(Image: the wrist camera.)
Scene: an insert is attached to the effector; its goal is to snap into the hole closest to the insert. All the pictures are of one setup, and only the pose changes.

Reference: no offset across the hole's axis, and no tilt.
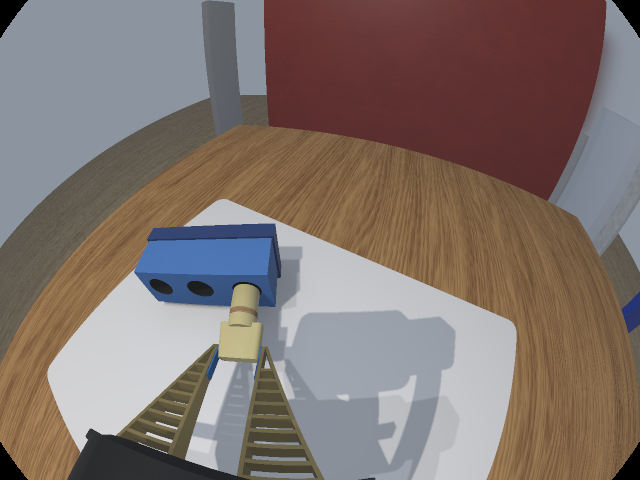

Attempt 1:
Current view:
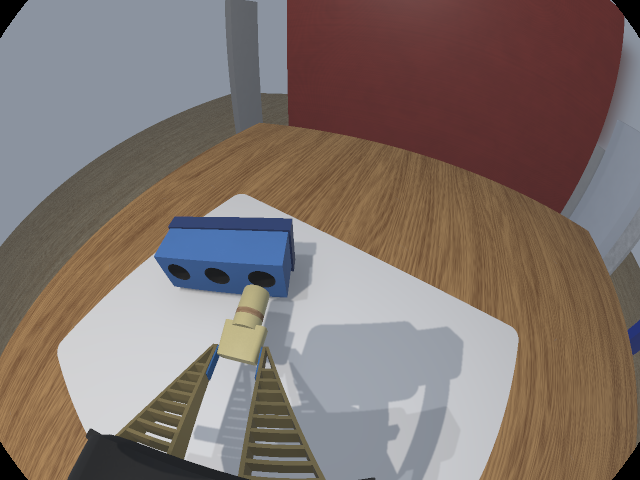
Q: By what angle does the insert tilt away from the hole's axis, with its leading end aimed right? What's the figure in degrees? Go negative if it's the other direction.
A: 5

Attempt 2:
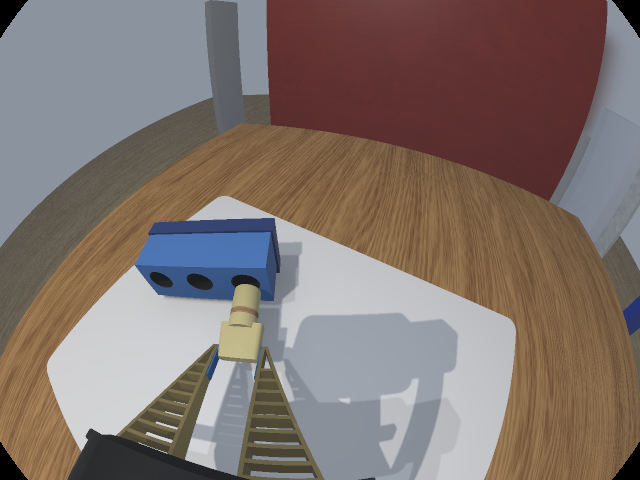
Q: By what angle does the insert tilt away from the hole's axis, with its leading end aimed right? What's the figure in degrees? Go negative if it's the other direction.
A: 1

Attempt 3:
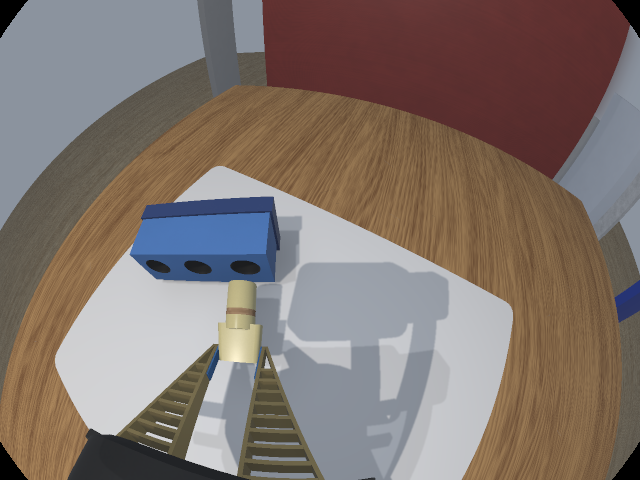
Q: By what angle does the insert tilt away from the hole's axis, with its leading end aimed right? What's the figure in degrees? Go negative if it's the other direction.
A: -2
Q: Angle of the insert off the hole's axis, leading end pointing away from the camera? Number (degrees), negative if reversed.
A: -8

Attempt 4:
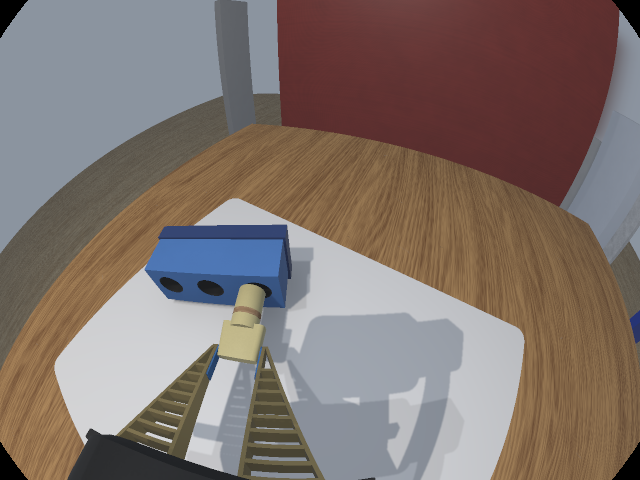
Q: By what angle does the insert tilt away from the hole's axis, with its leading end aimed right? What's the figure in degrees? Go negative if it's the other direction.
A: 3
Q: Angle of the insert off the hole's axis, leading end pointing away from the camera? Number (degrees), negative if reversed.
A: -1

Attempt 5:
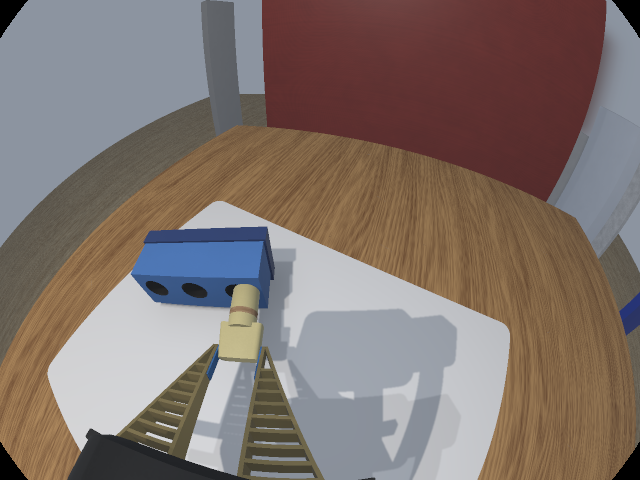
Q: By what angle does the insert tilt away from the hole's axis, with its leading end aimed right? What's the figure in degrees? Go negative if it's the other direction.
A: 0
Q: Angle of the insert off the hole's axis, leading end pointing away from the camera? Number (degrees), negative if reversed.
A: 0

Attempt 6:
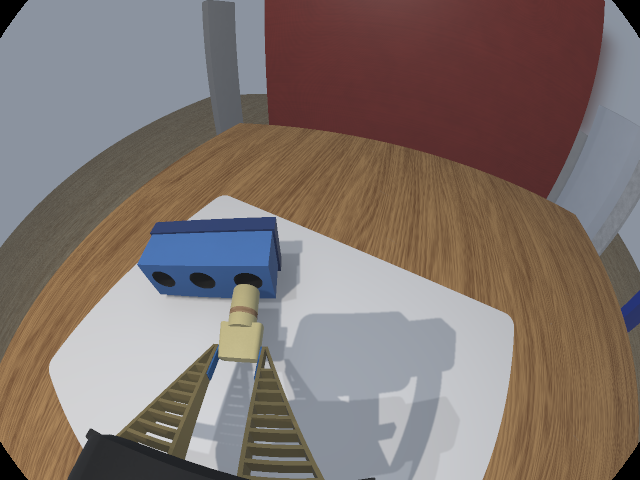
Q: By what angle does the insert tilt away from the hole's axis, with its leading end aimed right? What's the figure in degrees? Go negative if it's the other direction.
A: 0
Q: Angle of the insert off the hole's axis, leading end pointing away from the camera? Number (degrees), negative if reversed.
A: 0

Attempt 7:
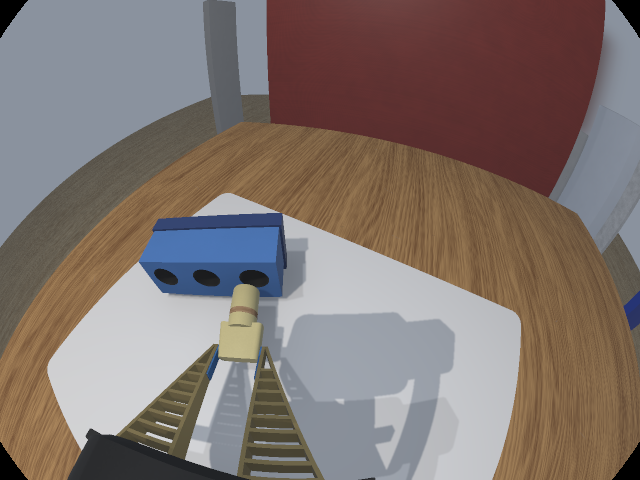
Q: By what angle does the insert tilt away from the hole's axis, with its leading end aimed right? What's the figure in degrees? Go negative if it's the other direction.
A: 0
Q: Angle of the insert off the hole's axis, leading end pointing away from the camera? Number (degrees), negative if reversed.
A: 0
